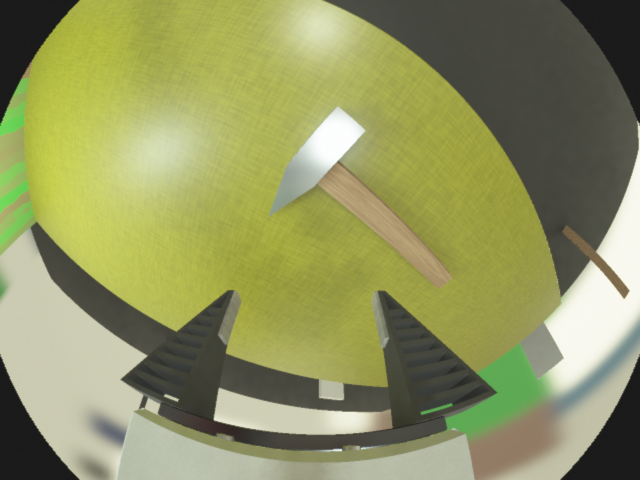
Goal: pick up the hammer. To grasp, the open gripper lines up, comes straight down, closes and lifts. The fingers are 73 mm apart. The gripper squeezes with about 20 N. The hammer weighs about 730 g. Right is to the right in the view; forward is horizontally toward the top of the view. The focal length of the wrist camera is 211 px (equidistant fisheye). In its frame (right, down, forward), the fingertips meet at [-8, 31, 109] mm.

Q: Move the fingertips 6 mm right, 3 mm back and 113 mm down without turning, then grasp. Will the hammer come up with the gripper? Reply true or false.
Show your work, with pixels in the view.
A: Open fingertips: [280, 211] and [354, 210]
Their height above the table: 21 mm
Way in: a finger hits the hammer at [275, 211].
Answer: false

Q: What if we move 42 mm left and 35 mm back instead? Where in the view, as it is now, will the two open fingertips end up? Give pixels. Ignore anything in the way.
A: [200, 323] and [298, 332]

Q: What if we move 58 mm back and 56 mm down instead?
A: [271, 293] and [351, 293]

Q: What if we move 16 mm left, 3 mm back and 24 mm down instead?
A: [228, 271] and [339, 272]

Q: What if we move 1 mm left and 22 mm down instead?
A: [248, 269] and [364, 269]
